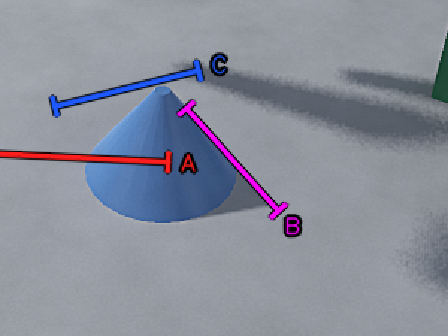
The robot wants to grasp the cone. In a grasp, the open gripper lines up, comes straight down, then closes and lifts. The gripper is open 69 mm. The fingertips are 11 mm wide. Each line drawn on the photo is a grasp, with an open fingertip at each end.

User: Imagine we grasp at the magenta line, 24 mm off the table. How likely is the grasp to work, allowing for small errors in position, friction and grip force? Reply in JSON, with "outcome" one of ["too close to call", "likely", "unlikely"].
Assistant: {"outcome": "unlikely"}
